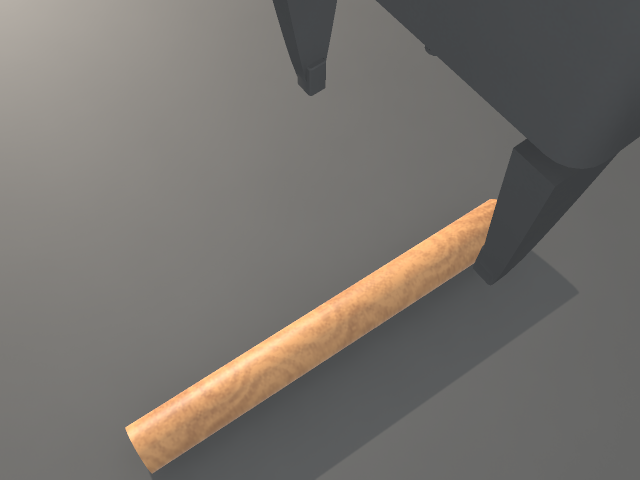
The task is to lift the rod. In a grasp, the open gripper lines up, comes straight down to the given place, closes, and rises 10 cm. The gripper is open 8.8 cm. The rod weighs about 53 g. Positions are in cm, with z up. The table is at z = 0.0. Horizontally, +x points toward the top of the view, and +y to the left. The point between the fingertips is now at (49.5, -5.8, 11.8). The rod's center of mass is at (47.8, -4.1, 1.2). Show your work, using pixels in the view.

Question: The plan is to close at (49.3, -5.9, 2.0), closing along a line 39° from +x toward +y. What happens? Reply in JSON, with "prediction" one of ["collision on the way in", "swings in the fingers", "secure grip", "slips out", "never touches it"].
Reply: Open fingertips: (315, 227) and (437, 359)
Their height above the table: 2.0 cm
Way in: clear.
The fingers overlap it by 0.4 cm from their tips.
They meet a corner or a slope.
That's too steep for friction to hold.
Answer: {"prediction": "slips out"}
